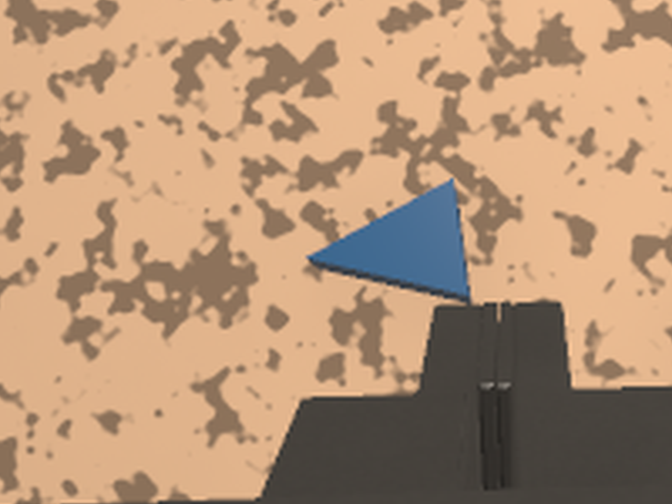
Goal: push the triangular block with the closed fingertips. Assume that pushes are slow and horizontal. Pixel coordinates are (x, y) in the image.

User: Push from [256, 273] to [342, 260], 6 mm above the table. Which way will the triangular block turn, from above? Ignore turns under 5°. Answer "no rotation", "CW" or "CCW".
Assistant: no rotation
